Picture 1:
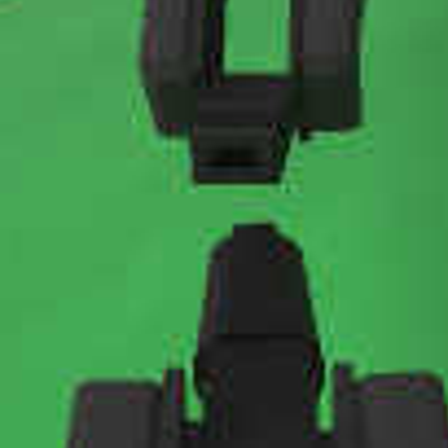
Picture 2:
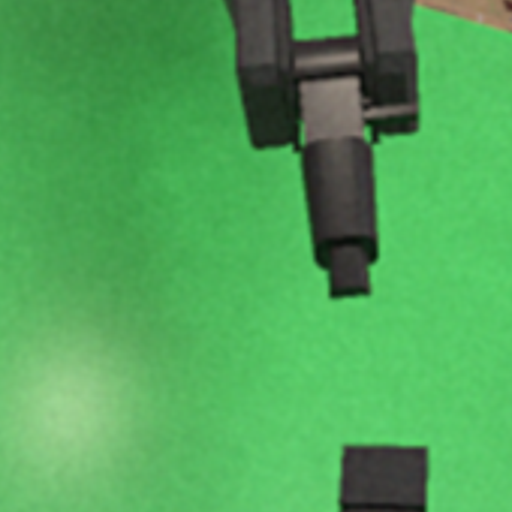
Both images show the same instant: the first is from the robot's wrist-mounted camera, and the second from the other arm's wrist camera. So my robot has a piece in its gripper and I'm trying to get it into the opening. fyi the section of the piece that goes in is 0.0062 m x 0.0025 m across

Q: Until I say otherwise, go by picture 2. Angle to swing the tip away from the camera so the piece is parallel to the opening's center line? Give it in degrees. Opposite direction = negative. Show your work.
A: Tip at x=350, y=292
50 mm back along its center line: x=328, y=71
If it were straight, that would be at x=367, y=58
The difference has a component of 14.1 px farther from the camera
At about 4.95 px/mm, that's 14.1 / 4.95 = 2.8 mm
Its tail end leans asin(2.8 / 50) = 3° that way, so its tip points closer to the camera
Final answer: +3
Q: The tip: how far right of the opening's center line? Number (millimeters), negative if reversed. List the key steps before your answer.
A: Tip at x=350, y=292, opening at x=386, y=457
Gap along the axis ≈ 25.7 mm
Pushed straight in, it lands at x=338, y=449
Its miss has a component of 47.9 px left
Scale that way ≈ 7.81 px/mm
Offset = 47.9 / 7.81 = 6.1 mm
Final answer: -6.1
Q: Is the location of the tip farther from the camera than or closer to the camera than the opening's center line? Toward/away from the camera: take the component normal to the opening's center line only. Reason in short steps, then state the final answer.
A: Picture 2: tip at x=350, y=292, opening at x=386, y=457
Picture 1: tip at x=255, y=233, opening at x=233, y=158
Let g be the gap along the axis, d the offset away from picture 2's camera, and s the offset to the right in picture 2
s ≈ -6.1 mm
In picture 2 it looks 23.0 mm out along the axis: 0.87 g - 0.5 d - 0.01 s = 23.0
In picture 1 it looks 6.6 mm out along the axis: 0.39 g + 0.82 d + 0.41 s = 6.6
Solving: g = 25.7 mm, d = -1.1 mm
Final answer: closer
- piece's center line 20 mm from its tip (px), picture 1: x=257, y=330
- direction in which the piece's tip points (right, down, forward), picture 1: [-0.04, -0.46, 0.89]
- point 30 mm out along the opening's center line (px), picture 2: x=394, y=277
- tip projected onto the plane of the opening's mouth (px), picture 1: x=281, y=145
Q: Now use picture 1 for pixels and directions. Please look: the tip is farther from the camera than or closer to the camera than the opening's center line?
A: closer
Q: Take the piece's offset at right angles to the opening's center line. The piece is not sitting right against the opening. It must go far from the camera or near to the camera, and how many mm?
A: Far from the camera, by 3.7 mm.
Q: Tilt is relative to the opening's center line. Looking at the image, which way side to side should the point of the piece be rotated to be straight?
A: Right
